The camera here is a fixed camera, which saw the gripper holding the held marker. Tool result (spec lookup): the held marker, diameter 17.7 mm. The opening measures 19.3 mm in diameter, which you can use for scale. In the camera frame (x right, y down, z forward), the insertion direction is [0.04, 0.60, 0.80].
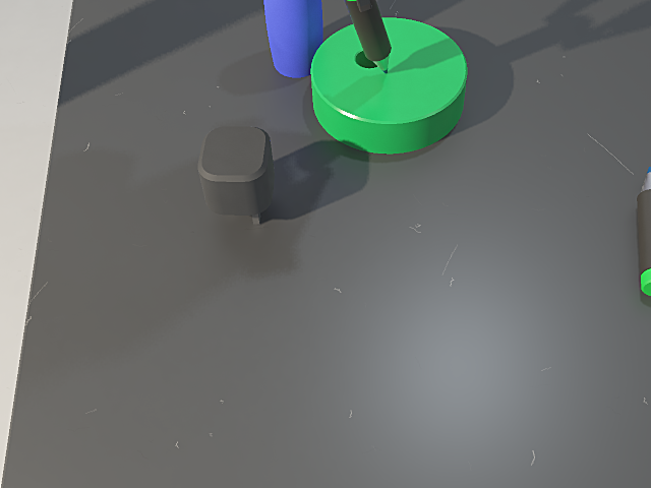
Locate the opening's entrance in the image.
[369, 57]

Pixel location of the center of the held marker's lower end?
[386, 72]

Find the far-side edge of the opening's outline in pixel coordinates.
[369, 48]

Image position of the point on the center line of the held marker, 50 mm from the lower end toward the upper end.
[369, 26]

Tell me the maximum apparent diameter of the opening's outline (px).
28 px

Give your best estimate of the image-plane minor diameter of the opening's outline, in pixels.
19 px

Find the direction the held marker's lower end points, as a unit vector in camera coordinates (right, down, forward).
[0.27, 0.40, 0.88]

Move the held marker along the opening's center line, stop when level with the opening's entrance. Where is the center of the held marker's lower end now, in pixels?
[386, 73]

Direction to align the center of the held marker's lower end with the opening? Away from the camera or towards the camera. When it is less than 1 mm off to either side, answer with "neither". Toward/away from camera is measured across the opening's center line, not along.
away

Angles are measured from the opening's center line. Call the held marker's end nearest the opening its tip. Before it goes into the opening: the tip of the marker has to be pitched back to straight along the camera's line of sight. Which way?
Toward the lens

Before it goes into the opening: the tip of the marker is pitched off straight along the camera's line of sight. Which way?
Away from the lens

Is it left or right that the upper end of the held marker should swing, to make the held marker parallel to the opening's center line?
right

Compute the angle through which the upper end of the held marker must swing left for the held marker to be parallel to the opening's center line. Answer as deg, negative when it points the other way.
-13
